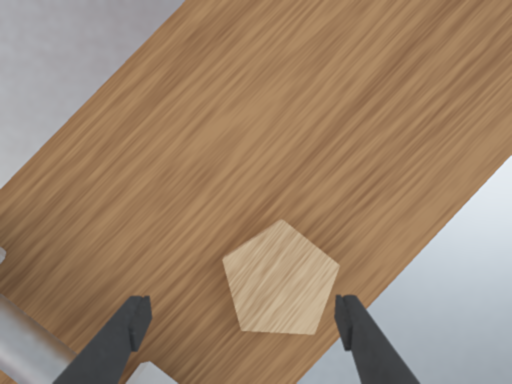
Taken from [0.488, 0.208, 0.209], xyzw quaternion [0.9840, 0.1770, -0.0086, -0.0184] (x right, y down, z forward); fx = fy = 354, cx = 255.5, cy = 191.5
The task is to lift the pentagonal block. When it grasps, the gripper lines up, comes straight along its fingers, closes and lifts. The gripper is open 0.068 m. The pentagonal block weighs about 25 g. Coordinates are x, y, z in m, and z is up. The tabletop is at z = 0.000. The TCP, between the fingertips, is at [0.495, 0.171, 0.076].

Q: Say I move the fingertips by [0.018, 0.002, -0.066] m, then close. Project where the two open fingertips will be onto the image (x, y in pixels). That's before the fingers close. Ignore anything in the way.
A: [219, 281] and [341, 280]

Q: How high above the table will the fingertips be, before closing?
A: 0.010 m

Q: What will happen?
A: It's held firmly, and lifts cleanly.

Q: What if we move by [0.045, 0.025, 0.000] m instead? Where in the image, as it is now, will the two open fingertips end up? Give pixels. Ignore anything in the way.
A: [287, 285] and [471, 284]

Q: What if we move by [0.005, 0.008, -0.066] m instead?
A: [200, 263] and [322, 262]

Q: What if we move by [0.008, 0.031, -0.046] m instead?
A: [216, 228] and [351, 227]

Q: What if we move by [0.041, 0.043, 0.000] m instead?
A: [295, 236] and [478, 235]
